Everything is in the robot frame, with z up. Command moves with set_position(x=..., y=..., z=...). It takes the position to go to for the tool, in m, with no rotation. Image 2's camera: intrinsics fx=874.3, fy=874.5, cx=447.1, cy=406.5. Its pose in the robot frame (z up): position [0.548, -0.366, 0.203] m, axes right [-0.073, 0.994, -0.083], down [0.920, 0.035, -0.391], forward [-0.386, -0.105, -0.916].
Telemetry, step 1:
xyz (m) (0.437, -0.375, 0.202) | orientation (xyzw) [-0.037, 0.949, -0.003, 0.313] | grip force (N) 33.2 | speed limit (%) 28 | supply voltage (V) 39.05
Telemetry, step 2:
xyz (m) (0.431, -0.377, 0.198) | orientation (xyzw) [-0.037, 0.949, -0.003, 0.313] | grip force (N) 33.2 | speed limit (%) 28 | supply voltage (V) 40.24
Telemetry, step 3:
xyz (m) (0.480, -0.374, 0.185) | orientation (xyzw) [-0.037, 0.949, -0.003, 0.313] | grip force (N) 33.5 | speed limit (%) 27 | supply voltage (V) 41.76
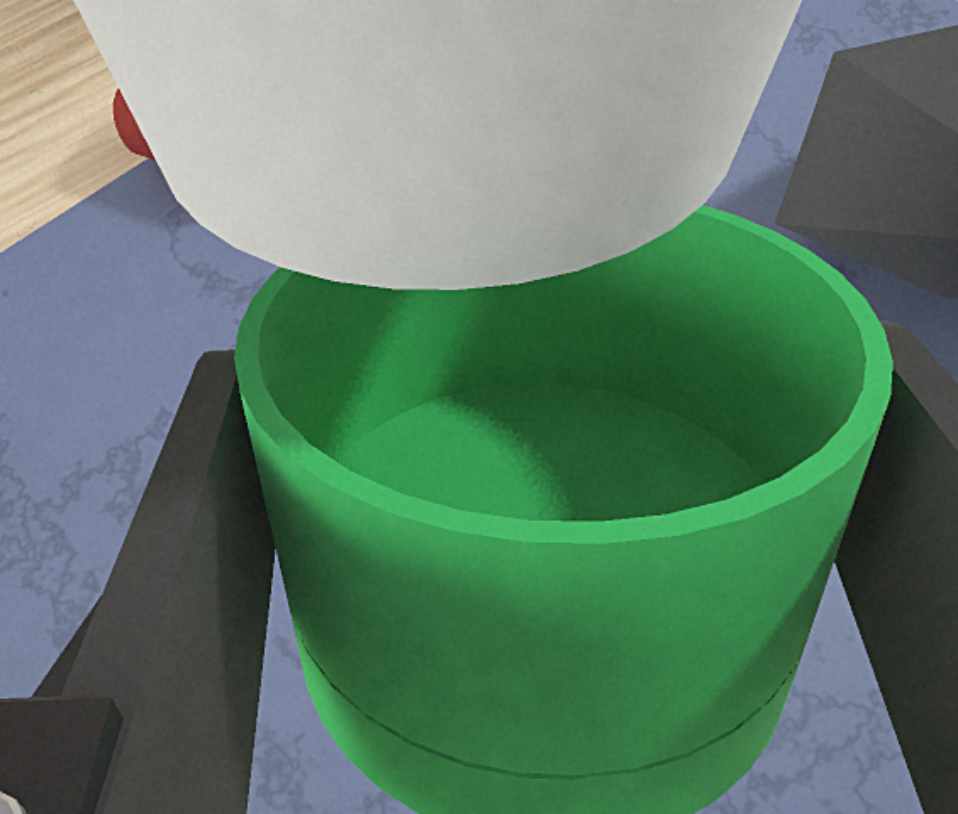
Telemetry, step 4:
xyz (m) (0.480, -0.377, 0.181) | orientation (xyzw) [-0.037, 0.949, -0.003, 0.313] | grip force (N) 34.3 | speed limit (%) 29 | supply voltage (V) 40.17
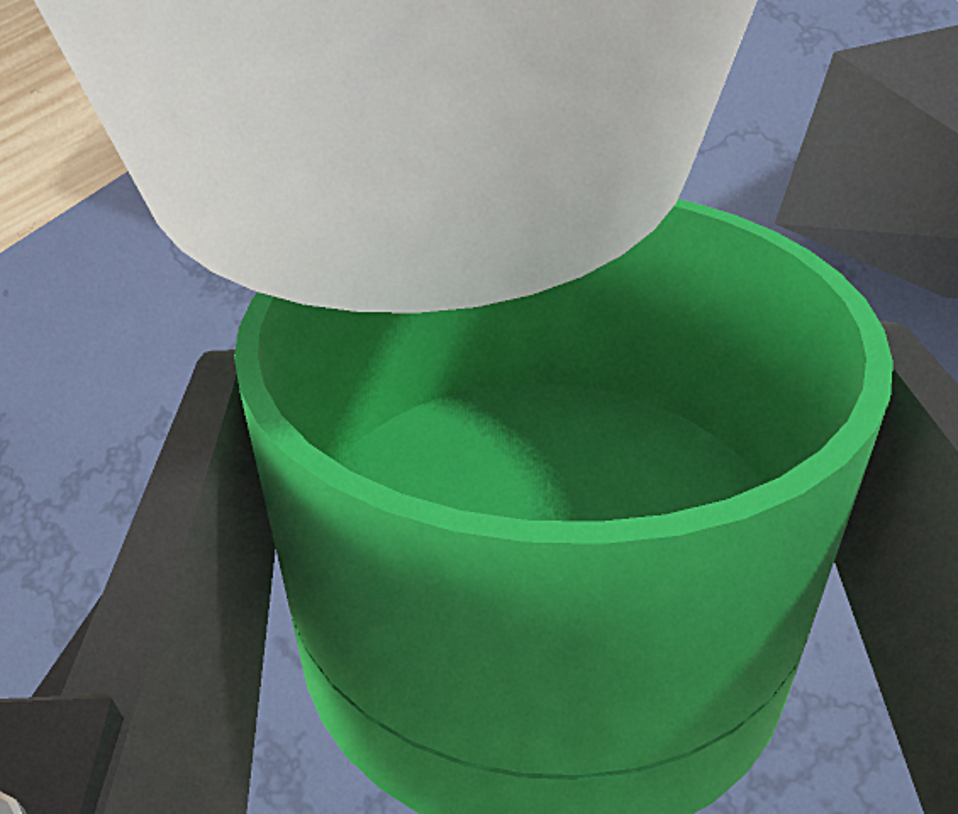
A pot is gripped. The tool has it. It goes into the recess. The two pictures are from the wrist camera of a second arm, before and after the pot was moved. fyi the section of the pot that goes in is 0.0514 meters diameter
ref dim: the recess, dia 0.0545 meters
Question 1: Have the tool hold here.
set_position(x=0.480, y=-0.377, z=0.181)

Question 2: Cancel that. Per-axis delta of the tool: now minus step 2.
(0.049, 0.000, -0.017)
